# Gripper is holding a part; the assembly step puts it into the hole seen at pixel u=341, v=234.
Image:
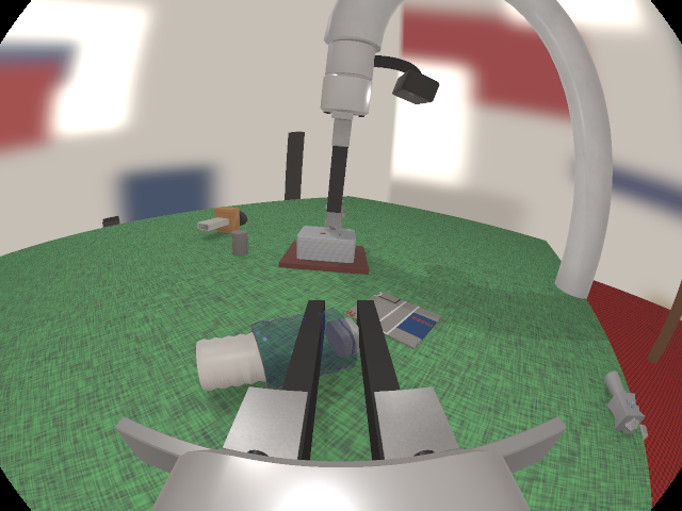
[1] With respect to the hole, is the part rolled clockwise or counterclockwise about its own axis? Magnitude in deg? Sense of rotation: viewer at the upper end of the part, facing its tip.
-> Can't tell exactly from this view: probably between 33.0° clockwise and 17.0° counterclockwise. A closer look or another angle would help.
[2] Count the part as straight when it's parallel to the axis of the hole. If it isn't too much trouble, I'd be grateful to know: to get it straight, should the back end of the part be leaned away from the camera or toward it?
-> Away
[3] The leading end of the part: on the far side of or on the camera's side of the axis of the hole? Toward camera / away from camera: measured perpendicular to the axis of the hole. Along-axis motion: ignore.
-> Far side
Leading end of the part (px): (332, 229)
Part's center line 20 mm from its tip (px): (334, 214)
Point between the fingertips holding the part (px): (334, 207)
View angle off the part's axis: 64.5°
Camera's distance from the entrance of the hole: 29.0 cm
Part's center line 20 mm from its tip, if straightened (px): (334, 213)
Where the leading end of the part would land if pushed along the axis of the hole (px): (332, 229)
